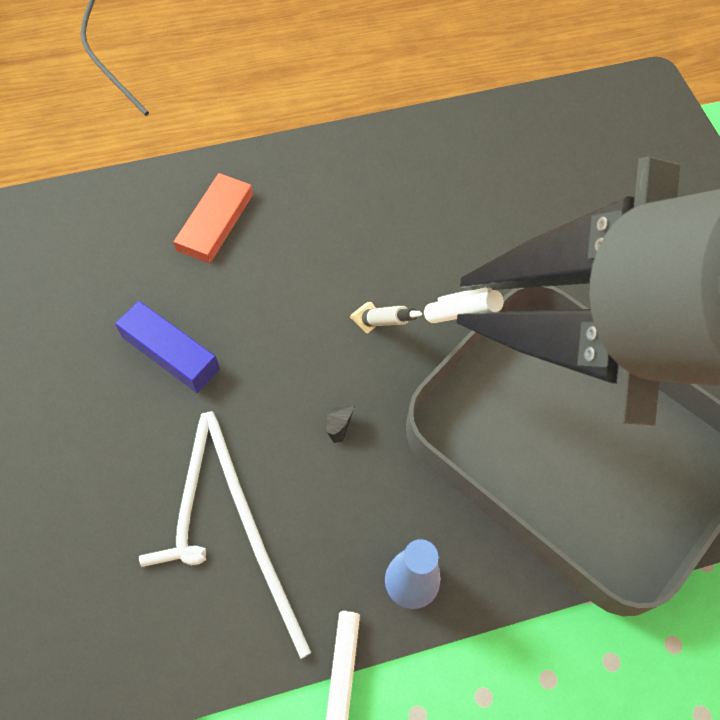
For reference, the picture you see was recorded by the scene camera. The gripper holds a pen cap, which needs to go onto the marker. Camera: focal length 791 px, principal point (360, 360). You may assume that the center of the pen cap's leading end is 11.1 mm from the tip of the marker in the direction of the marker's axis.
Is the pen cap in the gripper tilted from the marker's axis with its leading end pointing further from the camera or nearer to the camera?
Nearer
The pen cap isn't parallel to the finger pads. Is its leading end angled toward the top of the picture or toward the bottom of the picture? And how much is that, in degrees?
6° down
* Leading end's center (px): (432, 313)
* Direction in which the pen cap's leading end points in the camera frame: [-0.48, 0.06, 0.88]
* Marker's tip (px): (420, 313)
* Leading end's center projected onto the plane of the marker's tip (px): (423, 314)
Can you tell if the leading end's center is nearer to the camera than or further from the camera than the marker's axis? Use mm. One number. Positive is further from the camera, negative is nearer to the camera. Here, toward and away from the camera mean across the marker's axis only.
+2.1
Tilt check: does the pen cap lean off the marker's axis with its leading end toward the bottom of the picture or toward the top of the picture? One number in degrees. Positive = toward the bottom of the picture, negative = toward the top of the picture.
+4
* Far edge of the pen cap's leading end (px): (440, 312)
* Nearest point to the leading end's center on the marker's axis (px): (429, 312)
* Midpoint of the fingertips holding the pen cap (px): (469, 302)
